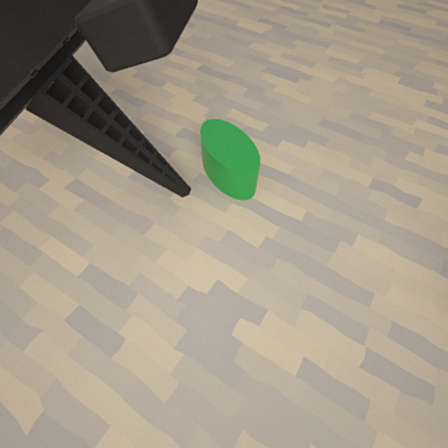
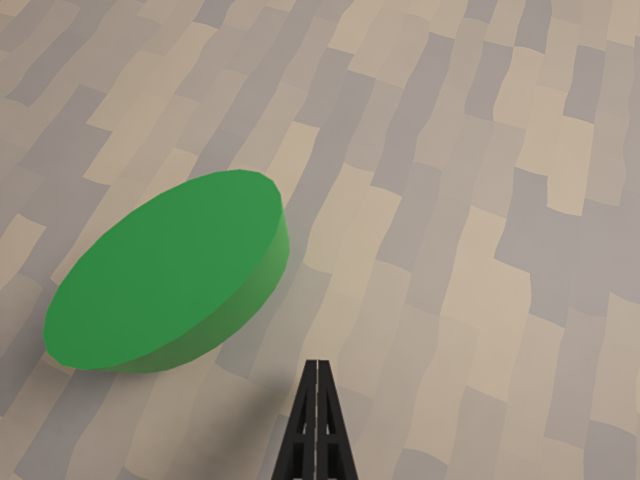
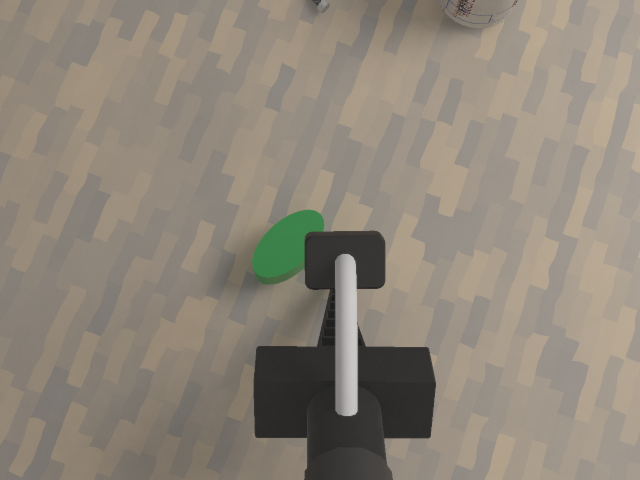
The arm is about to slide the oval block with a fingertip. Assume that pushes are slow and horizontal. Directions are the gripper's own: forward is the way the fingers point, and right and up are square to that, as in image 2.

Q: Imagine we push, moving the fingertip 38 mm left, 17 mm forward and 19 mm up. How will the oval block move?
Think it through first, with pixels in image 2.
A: The push goes from [317, 371] to [198, 285].
In image 2, it goes mostly left.
The center of mass is at [190, 276]. Projected to the push's height, it's at [196, 281].
The push's line passes through the center of mass.
Pushing left, through the center of mass, slides it with almost no turn.
Answer: It slides along with almost no turn.
